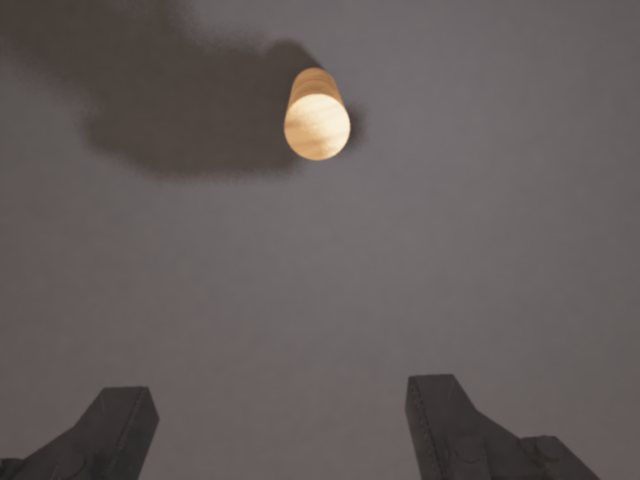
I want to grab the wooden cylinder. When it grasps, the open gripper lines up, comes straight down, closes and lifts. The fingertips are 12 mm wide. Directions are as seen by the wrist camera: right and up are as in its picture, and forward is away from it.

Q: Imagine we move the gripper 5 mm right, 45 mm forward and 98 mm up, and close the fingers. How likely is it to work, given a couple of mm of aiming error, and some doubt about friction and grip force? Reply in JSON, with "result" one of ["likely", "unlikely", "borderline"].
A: {"result": "unlikely"}

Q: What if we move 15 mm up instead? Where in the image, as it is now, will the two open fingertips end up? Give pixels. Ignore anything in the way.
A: (154, 339) and (406, 330)

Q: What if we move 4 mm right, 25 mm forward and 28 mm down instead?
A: (203, 463) and (403, 454)

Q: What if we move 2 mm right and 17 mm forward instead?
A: (186, 377) and (399, 369)

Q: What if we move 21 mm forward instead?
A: (186, 373) and (391, 365)

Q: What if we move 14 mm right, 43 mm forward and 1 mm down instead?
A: (245, 355) and (418, 349)

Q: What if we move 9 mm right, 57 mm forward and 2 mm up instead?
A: (239, 336) and (397, 330)

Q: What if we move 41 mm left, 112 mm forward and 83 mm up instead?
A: (164, 154) and (280, 150)
